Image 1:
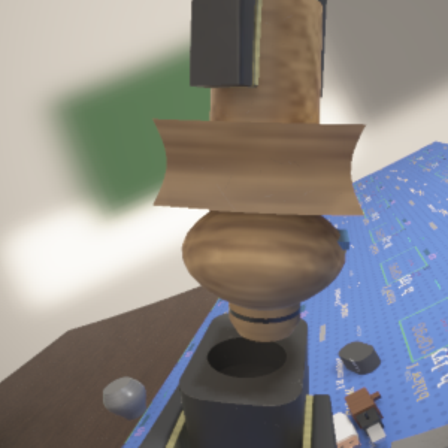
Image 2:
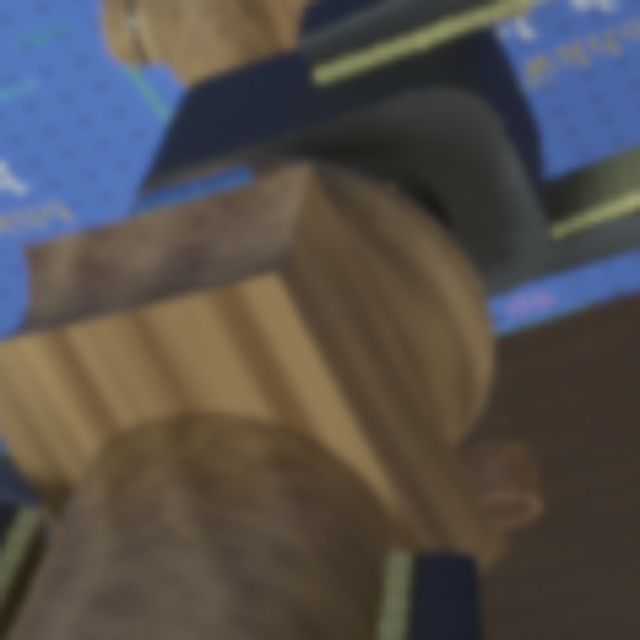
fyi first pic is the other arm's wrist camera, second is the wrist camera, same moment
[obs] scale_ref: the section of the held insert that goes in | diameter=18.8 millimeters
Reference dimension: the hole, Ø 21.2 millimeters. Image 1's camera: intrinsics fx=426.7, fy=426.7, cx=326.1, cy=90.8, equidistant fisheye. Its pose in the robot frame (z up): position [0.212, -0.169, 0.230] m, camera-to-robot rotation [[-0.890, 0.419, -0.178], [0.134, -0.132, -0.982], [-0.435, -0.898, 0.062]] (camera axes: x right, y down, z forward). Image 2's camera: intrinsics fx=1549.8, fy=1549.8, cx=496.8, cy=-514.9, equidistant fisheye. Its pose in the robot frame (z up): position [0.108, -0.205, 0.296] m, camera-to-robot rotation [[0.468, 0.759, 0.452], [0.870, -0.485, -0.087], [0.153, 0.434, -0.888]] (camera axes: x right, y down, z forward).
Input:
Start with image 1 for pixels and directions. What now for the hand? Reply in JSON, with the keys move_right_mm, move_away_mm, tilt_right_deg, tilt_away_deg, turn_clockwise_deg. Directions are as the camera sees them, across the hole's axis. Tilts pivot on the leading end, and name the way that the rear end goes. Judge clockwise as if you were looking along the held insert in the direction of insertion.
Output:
{"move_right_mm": -5.4, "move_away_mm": -1.9, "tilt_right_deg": -1, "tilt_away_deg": -2, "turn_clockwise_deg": 0}

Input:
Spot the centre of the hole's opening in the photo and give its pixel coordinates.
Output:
(246, 355)

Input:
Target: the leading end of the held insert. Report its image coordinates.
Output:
(265, 328)

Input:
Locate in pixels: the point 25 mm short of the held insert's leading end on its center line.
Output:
(263, 241)

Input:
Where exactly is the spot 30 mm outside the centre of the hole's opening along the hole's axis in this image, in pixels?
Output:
(240, 254)

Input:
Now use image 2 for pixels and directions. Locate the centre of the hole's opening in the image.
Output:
(361, 234)

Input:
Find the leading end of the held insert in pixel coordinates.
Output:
(317, 237)

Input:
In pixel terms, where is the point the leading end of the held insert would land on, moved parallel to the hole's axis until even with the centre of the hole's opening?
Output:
(322, 207)

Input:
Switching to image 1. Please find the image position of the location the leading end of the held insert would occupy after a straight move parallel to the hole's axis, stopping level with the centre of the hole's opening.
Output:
(266, 351)
